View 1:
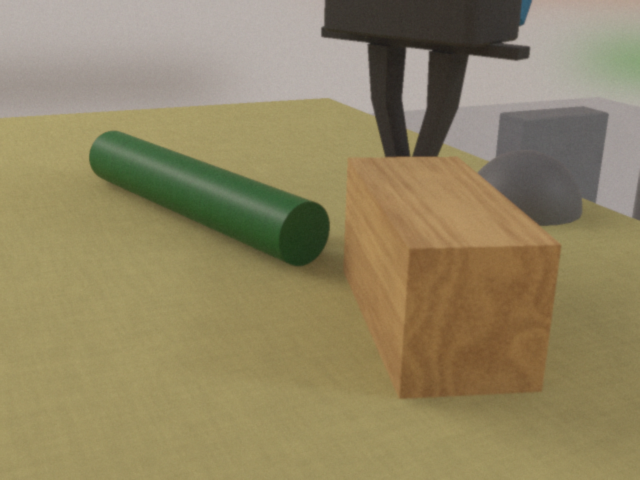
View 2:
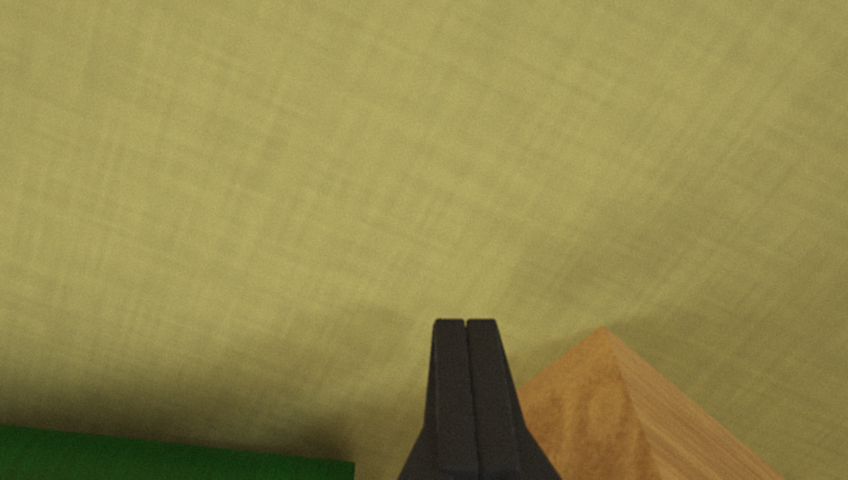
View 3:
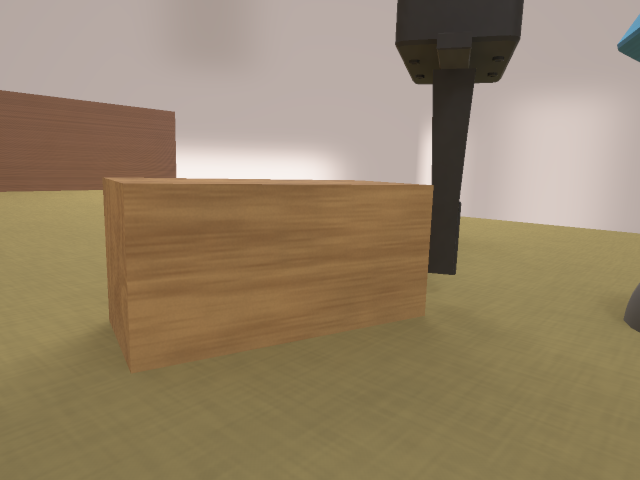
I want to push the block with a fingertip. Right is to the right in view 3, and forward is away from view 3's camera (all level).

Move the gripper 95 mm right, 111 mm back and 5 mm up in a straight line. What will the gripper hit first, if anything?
Nothing
